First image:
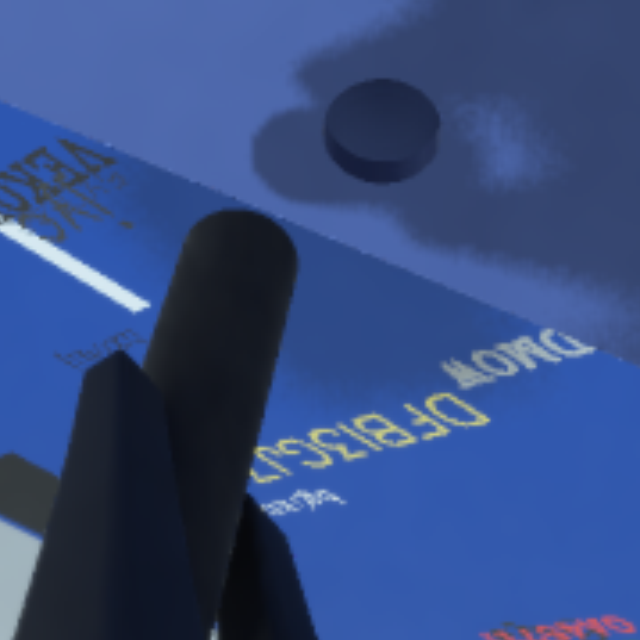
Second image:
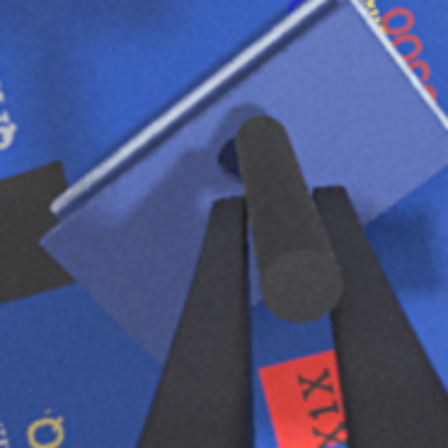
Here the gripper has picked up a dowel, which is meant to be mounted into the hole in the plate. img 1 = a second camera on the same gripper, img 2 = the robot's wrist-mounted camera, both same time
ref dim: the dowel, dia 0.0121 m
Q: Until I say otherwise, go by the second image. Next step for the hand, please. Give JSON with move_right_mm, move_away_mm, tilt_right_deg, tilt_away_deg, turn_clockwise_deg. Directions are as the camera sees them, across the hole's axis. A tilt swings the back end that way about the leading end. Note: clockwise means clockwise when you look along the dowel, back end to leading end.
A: {"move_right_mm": -4.3, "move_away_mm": 13.2, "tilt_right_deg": -4, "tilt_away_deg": 1, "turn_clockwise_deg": 0}
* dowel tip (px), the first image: [239, 260]
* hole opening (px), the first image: [382, 132]
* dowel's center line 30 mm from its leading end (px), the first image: [190, 431]
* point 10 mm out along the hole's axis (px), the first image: [379, 179]
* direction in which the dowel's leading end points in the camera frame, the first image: [0.14, -0.57, 0.81]
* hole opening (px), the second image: [243, 160]
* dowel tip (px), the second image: [262, 141]
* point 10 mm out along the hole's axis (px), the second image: [243, 173]
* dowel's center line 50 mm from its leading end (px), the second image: [285, 227]
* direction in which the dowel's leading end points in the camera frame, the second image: [-0.13, -0.33, 0.93]
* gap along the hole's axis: 23.7 mm
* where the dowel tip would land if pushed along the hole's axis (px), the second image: [261, 111]
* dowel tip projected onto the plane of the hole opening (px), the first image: [258, 142]
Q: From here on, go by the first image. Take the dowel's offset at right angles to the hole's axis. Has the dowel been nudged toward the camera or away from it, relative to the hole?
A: Away from it
